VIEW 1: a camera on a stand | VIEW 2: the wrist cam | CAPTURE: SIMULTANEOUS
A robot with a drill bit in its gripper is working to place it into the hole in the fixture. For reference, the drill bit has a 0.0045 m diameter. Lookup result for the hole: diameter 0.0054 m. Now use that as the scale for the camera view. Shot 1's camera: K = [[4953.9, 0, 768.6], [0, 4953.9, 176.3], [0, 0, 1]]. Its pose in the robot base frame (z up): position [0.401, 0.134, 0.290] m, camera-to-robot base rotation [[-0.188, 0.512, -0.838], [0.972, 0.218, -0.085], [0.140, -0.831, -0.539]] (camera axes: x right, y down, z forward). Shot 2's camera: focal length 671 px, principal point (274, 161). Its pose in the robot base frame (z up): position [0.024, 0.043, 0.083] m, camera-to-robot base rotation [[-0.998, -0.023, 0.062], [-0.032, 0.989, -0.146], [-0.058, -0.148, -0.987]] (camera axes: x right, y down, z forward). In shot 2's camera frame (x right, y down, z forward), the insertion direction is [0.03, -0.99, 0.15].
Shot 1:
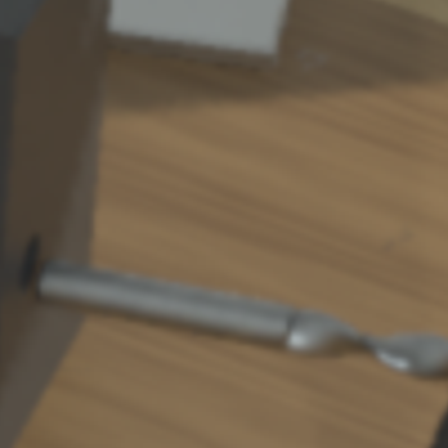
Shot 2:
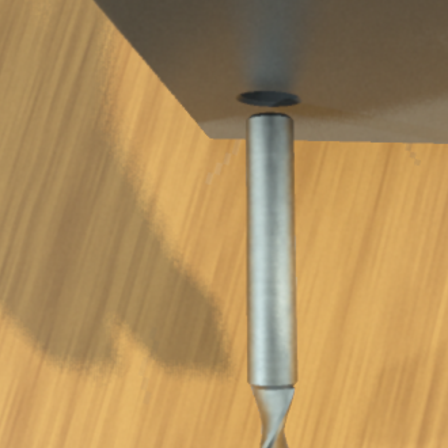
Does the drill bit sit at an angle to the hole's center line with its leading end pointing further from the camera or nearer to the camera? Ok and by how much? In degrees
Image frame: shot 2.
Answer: 0 degrees
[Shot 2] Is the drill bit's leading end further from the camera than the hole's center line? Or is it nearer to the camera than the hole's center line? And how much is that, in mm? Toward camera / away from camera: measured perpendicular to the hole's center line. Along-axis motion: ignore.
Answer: Further, 1.6 mm
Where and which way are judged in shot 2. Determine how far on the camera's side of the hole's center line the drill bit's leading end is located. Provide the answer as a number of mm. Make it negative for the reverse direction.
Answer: -1.6
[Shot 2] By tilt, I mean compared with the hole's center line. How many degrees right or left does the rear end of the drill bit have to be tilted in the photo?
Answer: 3° left.
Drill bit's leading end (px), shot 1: (41, 280)
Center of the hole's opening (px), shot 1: (29, 263)
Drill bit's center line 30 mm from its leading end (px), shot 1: (352, 342)
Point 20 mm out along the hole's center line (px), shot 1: (234, 310)
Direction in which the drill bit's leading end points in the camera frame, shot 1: [-0.98, -0.19, 0.05]
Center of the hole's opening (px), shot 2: (269, 99)
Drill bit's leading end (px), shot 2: (269, 116)
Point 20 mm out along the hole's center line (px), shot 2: (261, 322)
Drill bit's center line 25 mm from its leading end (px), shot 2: (272, 394)
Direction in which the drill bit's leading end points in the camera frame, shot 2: [-0.01, -0.99, 0.15]
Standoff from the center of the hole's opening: 1.3 mm
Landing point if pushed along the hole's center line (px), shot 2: (270, 103)
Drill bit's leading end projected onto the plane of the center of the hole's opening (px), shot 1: (28, 277)
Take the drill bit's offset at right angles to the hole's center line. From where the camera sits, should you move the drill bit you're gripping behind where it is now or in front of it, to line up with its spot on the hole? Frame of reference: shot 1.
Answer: In front
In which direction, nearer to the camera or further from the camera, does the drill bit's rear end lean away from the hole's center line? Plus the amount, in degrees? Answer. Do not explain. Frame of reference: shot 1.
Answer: Further, 2 degrees
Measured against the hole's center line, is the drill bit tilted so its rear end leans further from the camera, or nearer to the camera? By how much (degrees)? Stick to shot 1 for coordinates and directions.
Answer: Further, 2 degrees
